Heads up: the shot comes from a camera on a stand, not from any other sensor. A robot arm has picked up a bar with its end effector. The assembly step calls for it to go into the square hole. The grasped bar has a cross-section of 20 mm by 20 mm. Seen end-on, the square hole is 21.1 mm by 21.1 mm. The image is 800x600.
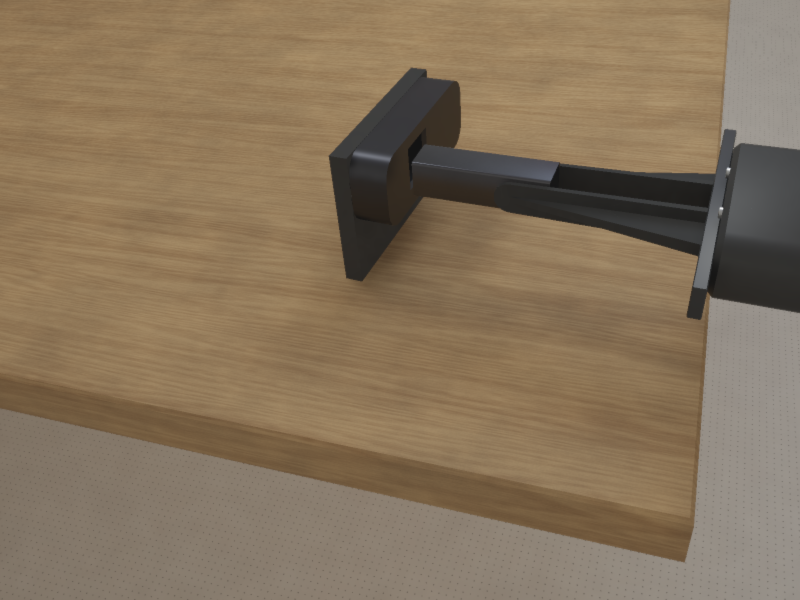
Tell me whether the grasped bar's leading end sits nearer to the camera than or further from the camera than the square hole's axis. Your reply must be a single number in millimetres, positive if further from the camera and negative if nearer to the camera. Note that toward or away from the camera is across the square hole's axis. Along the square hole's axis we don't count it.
-24
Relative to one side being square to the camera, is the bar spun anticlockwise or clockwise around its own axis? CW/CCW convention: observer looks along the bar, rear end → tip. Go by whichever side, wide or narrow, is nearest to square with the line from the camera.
anticlockwise
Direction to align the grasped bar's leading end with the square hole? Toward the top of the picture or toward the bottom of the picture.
up
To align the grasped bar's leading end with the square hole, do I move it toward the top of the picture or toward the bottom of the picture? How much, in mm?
up, 6 mm
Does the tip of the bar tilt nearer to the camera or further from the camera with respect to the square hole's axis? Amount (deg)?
nearer, 1.8 degrees
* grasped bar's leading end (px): x=419, y=169
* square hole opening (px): x=418, y=158
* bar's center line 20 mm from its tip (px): x=456, y=175
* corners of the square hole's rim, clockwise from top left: x=424, y=132, x=426, y=165, x=411, y=185, x=409, y=150
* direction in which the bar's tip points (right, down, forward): [-0.92, -0.19, 0.33]
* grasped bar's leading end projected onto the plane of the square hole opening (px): x=400, y=166
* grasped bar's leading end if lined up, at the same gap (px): x=436, y=161
